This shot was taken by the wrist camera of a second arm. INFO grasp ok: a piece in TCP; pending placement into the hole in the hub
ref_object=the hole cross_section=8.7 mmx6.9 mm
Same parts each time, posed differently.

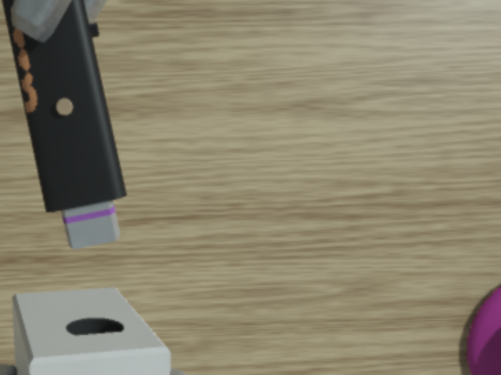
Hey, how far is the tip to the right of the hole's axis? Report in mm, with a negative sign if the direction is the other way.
0

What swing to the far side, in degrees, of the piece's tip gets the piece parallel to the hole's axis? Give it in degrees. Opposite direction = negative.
-2

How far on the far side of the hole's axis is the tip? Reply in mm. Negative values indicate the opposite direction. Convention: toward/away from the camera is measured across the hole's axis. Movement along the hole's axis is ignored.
+2

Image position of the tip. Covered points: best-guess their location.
(94, 241)

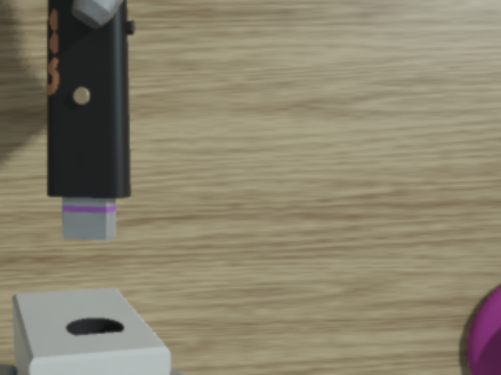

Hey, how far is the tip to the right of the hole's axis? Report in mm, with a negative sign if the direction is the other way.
-1

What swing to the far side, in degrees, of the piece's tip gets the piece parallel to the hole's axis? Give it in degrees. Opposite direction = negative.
+2

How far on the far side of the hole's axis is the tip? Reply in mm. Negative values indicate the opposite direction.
+1

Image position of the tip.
(89, 237)

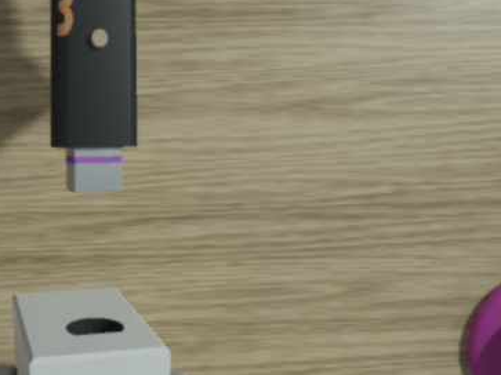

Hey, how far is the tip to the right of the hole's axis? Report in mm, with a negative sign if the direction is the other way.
0

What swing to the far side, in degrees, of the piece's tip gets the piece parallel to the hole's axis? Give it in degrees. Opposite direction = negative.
0

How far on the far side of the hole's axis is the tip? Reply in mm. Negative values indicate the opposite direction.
0

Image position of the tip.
(94, 190)

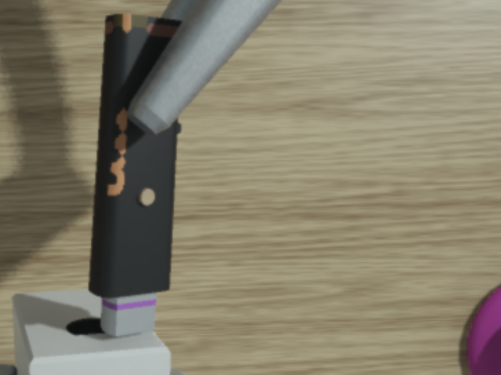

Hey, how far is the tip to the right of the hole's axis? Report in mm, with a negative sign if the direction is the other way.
+5

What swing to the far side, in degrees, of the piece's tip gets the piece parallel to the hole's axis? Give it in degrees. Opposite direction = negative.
-1

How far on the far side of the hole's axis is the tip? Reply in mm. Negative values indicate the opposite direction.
-3

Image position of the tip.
(127, 328)

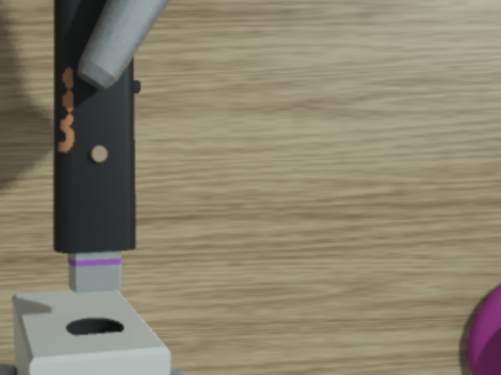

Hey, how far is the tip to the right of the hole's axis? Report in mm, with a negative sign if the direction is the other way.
0

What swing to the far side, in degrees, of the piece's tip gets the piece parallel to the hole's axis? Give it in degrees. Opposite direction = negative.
0

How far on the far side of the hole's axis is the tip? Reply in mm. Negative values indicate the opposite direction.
0

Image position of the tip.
(94, 287)

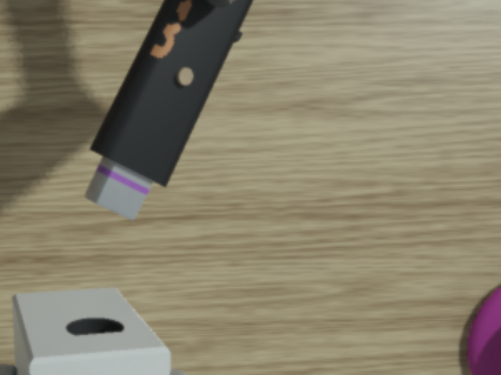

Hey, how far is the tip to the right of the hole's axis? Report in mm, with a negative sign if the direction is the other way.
+2

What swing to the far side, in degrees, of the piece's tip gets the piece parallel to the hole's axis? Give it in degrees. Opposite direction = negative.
+5

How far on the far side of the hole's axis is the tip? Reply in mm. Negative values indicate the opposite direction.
-2

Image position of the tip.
(108, 208)

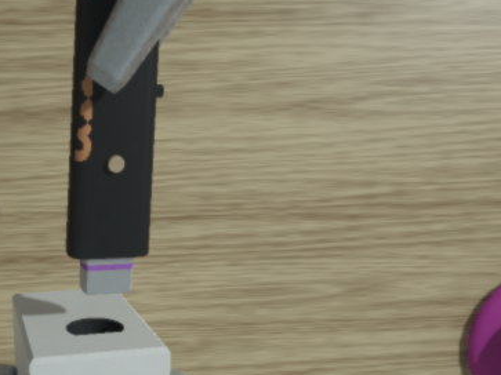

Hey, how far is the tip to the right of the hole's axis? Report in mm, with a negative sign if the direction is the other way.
+2

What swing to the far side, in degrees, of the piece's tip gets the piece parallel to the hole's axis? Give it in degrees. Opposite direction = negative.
-11

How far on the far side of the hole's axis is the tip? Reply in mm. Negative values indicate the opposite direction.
+1

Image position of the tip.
(105, 287)

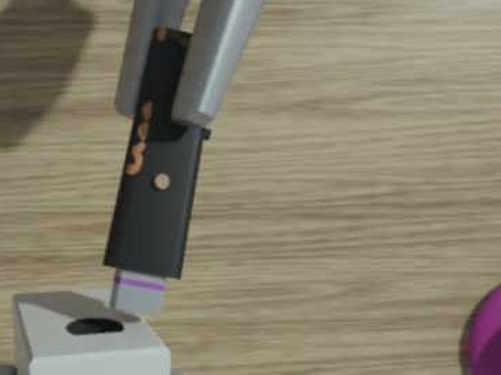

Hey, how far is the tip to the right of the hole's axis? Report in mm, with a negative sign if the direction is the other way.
+6

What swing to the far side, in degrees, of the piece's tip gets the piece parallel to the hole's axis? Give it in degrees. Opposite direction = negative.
+13

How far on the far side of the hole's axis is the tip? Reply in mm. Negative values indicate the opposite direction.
+1

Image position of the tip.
(133, 311)
